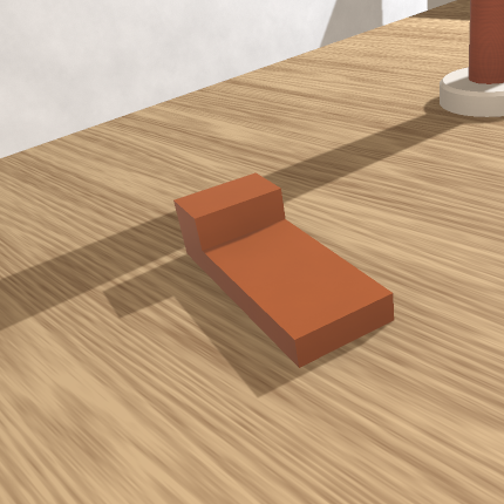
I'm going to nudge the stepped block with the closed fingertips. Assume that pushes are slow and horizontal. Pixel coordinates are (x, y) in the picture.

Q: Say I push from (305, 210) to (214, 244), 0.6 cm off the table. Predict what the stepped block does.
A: It slides, and turns counterclockwise by about 35° (seen from above).
